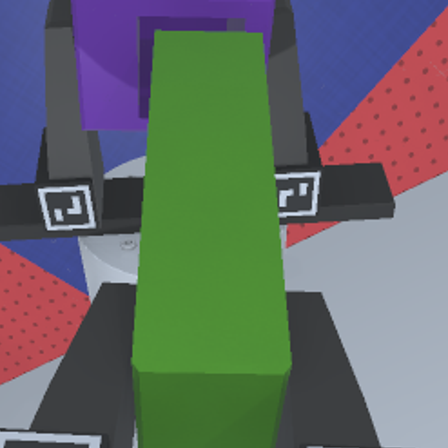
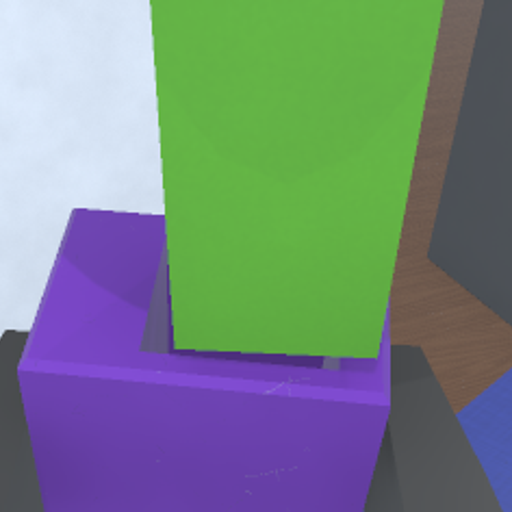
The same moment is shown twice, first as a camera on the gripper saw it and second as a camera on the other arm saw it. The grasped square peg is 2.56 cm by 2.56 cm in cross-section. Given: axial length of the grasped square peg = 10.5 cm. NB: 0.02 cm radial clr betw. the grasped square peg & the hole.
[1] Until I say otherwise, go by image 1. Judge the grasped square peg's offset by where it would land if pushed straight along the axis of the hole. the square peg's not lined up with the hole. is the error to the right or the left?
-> to the right

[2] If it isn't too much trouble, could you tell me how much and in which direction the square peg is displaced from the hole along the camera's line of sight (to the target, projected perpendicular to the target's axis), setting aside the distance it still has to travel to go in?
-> 1.6 mm away from the camera

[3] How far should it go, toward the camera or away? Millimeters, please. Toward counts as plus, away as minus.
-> +1.6 mm

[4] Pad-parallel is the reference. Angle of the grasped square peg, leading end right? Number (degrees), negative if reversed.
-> -2.5

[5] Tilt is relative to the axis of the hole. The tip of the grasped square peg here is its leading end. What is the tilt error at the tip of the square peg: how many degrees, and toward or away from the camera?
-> 2.5° toward the camera

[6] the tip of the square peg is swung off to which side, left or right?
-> right

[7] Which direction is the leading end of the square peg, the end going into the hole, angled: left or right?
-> right
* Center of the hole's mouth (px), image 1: [189, 70]
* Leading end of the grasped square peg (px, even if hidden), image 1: [206, 79]
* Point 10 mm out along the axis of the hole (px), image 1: [190, 91]
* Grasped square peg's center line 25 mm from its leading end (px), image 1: [207, 139]
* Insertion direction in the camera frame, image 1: [-0.04, -0.79, 0.62]
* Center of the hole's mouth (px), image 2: [247, 296]
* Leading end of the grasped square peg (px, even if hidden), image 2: [279, 291]
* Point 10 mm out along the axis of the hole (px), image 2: [251, 234]
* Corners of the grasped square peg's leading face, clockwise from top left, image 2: [202, 233], [365, 239], [366, 357], [185, 349]
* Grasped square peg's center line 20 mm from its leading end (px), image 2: [286, 161]
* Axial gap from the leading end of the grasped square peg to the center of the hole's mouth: 2.1 mm
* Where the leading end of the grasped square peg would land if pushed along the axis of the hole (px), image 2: [277, 304]
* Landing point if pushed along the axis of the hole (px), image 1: [206, 75]
